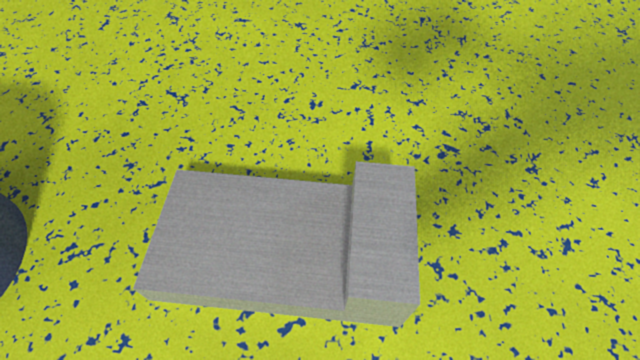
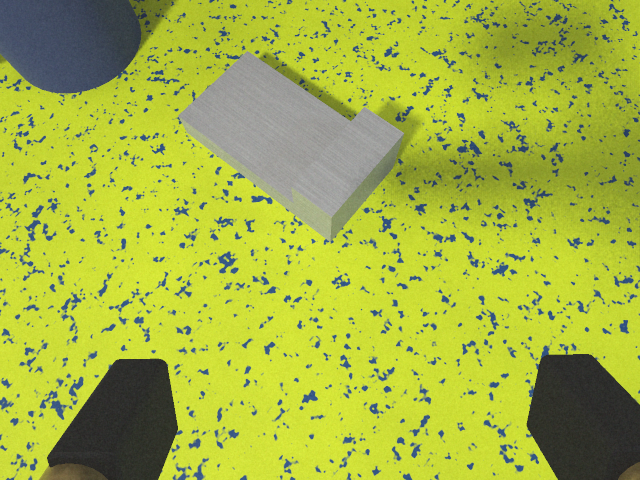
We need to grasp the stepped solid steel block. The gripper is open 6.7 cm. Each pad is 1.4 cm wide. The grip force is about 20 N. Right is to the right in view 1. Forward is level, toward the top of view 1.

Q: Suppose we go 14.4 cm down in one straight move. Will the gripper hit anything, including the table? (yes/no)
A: yes
